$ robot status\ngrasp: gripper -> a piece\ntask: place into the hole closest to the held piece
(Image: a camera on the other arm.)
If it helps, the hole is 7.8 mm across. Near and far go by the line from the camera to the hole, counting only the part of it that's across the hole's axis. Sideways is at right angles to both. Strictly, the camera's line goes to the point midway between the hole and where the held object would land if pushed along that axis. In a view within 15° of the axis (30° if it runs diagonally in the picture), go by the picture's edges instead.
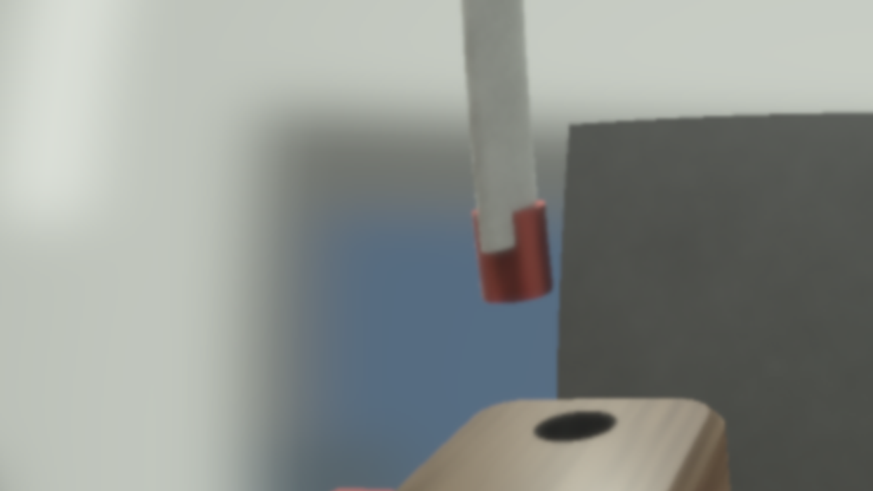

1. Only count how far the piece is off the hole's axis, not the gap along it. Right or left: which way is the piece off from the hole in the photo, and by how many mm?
Left, 4 mm
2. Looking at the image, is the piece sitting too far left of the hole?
Yes
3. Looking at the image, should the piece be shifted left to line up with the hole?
No
